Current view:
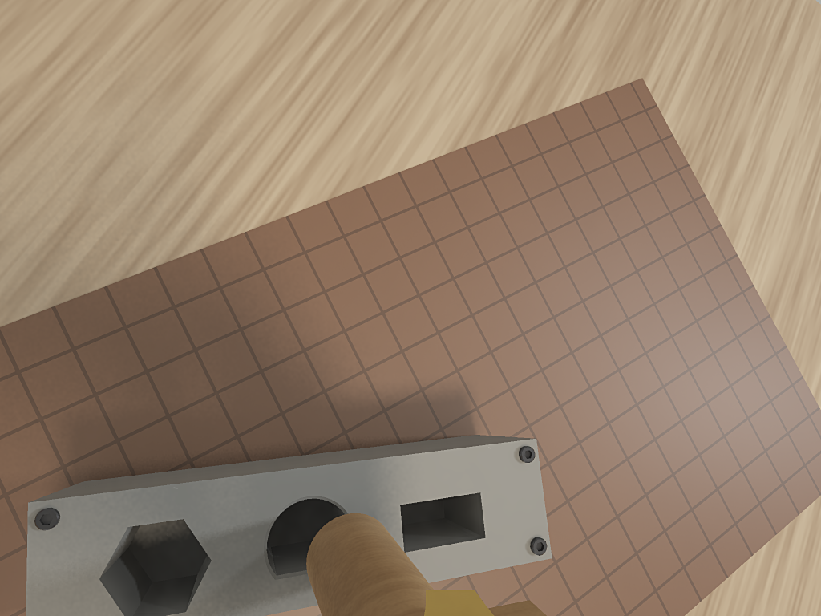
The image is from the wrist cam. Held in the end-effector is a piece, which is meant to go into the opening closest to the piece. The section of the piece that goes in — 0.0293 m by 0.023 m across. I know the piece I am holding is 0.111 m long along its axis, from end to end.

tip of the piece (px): (350, 557)
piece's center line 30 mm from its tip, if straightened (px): (369, 582)
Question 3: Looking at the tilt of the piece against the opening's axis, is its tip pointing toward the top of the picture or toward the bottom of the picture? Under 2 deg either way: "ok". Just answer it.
up
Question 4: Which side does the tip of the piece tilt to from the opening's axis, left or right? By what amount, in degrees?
left, 3 deg
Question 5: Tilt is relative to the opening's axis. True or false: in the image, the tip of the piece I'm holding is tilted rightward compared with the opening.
False
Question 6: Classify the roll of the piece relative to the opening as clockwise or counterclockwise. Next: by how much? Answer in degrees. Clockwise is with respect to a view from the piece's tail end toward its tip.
clockwise, 2 deg
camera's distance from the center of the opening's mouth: 20.8 cm
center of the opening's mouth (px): (311, 543)
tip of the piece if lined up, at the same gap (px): (314, 549)
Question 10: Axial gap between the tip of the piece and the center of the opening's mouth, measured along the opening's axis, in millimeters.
Unclear from nearly end-on: about 4 to 26 mm. A side view would settle it.
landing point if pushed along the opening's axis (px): (345, 551)
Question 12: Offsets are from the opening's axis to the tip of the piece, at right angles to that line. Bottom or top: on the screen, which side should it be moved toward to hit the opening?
top
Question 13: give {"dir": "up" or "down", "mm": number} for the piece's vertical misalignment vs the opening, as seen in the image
{"dir": "down", "mm": 3.1}
